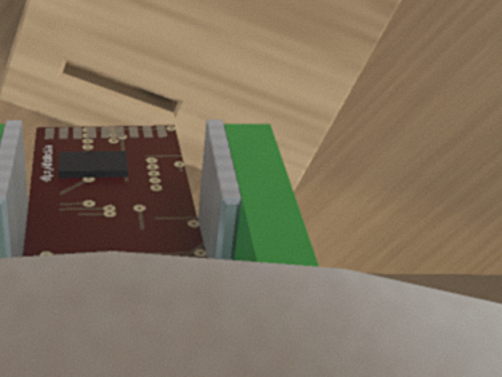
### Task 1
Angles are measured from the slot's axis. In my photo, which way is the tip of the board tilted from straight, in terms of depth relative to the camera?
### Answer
Toward the camera
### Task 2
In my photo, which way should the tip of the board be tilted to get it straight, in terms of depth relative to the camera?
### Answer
Away from the camera
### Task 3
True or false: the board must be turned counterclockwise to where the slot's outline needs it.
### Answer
False
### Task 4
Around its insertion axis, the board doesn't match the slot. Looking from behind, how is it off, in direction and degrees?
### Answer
Counter-clockwise by 20°
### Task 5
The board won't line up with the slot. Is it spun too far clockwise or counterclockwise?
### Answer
It's spun 20° too far counterclockwise.
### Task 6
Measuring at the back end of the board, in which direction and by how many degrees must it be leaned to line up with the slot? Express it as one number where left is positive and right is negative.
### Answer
+3°
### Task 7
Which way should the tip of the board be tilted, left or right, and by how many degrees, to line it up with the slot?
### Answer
Right, 3 degrees
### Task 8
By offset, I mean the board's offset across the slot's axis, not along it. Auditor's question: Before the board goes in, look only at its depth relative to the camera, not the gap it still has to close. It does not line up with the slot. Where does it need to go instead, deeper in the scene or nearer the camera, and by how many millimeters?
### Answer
Deeper in the scene, 2 mm
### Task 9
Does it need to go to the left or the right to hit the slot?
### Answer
right
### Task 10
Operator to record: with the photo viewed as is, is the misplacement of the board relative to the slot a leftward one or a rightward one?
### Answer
Leftward
